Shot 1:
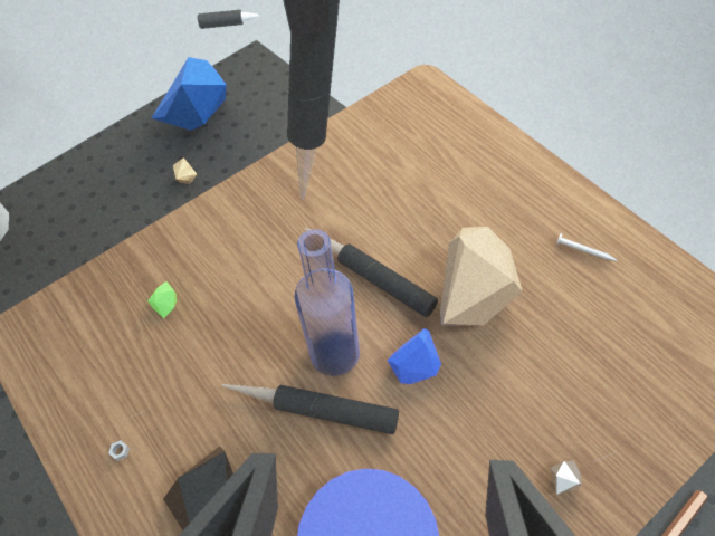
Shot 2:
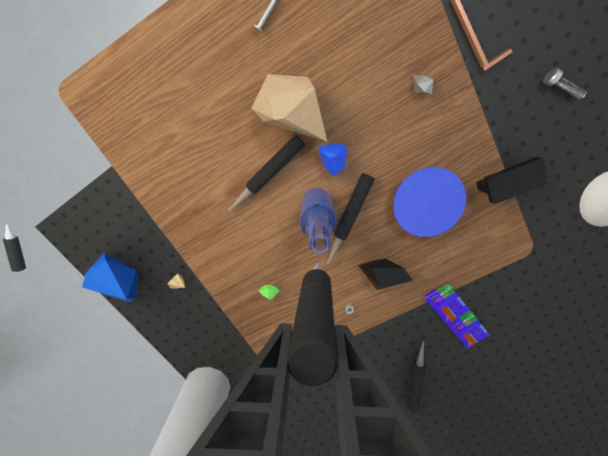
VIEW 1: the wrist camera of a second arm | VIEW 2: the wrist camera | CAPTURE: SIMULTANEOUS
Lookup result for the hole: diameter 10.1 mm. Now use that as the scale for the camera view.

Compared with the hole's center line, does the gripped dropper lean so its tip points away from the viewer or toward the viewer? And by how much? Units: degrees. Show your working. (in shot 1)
If it were straight, the gripped dropper would be seen about 39° from end-on
It's seen about 42° from end-on
Its tail end leans 42 - 39 = 3° away from the viewer, so its tip points toward the viewer
Answer: 3° toward
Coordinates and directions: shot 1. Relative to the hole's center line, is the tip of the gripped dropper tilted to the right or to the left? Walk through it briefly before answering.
Tip at [302, 198]
50 mm back along its center line: [308, 109]
If it were straight, that would be at [285, 114]
The difference has a component of 23.2 px to the right
At about 2.66 px/mm, that's 23.2 / 2.66 = 8.7 mm
Its tail end leans asin(8.7 / 50) = 10° that way, so its tip points to the left
Answer: Left
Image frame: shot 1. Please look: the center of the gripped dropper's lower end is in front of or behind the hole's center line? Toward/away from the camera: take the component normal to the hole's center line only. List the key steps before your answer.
Shot 1: tip at [302, 198], hole at [313, 242]
Shot 2: tip at [317, 264], hole at [319, 244]
Let g be the gap along the axis, d the offset away from shot 1's camera, and s the offset to the right in shot 1
s ≈ -1.2 mm
In shot 1 it looks 20.1 mm out along the axis: 0.58 g + 0.82 d = 20.1
In shot 2 it looks -2.5 mm across the axis (right is positive): -1.0 d + 0.04 s = -2.5
Solving: g = 31.2 mm, d = 2.5 mm
Answer: Behind
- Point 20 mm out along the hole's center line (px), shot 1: [309, 217]
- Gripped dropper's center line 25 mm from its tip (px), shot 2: [317, 276]
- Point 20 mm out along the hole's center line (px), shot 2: [320, 255]
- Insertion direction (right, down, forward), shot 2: [0.02, -0.32, 0.95]
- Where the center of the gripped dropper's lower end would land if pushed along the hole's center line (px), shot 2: [316, 246]
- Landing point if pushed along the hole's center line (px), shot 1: [310, 239]
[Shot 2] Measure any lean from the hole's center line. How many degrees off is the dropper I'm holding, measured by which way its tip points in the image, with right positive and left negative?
2°
